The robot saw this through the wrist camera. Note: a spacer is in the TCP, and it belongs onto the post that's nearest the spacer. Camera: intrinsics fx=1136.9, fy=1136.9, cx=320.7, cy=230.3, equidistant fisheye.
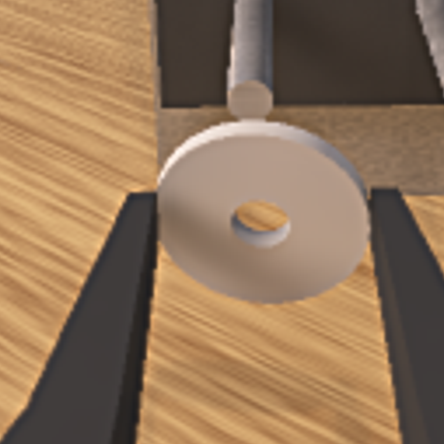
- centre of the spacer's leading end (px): x=263, y=208
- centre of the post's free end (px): x=250, y=101
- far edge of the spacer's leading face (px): x=263, y=287
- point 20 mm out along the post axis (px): x=248, y=147
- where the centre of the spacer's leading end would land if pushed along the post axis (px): x=264, y=100
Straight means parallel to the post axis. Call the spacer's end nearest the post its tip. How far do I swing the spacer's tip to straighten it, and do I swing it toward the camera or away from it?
9°, away from the camera
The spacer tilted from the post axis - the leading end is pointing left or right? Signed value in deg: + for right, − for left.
7
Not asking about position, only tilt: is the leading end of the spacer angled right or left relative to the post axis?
right
